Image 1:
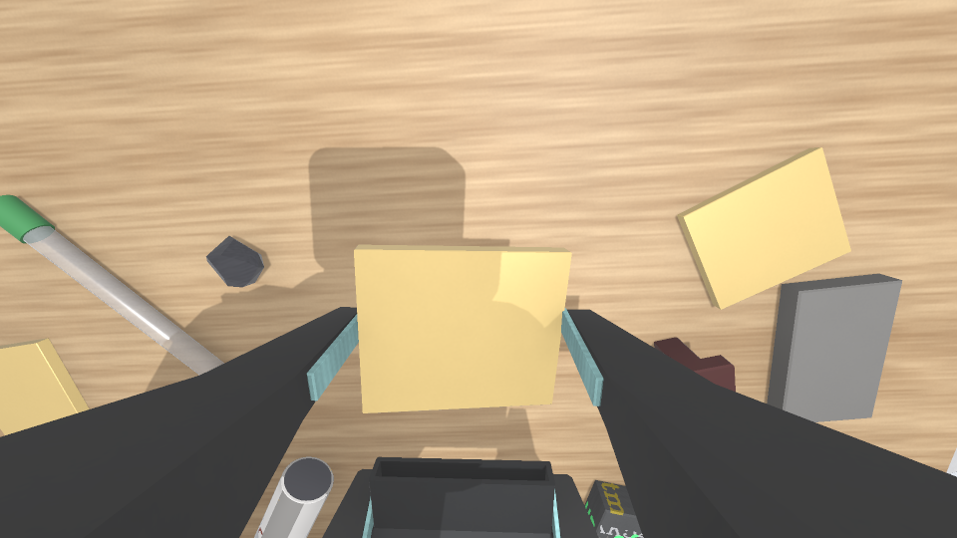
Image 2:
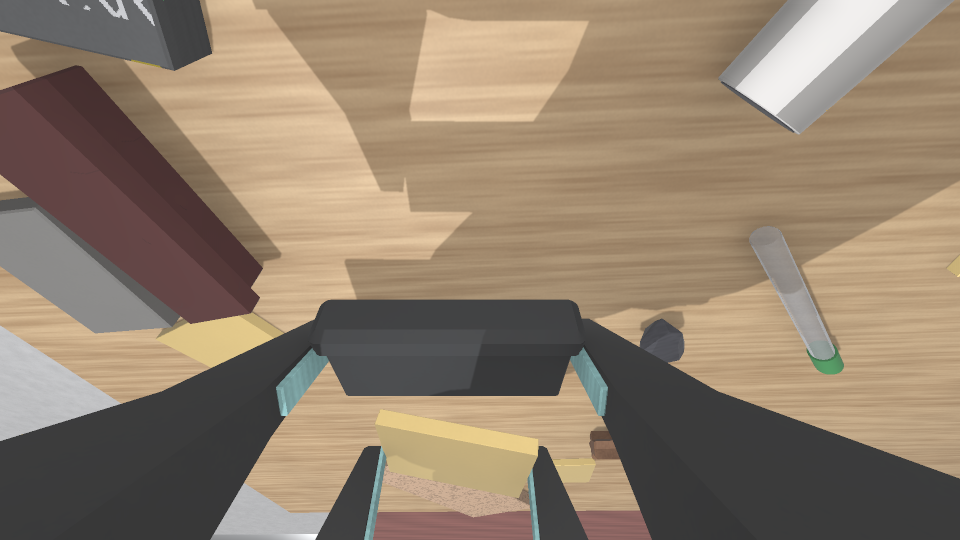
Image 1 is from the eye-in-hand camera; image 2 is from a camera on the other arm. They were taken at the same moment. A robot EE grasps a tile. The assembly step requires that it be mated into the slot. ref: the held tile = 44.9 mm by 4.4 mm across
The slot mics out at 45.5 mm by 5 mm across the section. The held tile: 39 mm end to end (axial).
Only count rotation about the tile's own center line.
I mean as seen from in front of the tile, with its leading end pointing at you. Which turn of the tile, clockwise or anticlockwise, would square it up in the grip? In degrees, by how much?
10 degrees anticlockwise
